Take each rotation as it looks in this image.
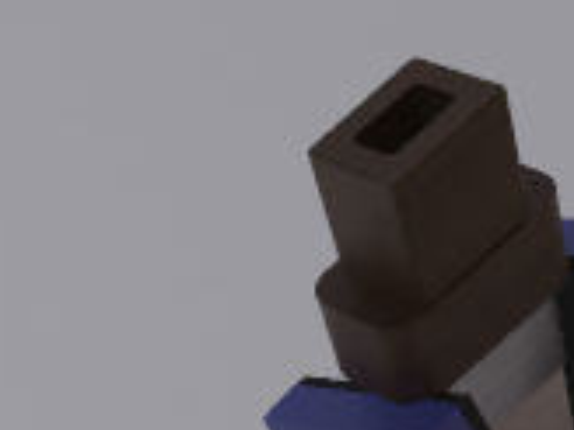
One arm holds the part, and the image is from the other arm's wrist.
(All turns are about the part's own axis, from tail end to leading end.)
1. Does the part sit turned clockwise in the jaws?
Yes

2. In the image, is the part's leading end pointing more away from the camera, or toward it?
Toward

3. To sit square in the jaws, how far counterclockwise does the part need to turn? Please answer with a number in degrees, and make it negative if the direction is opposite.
+8
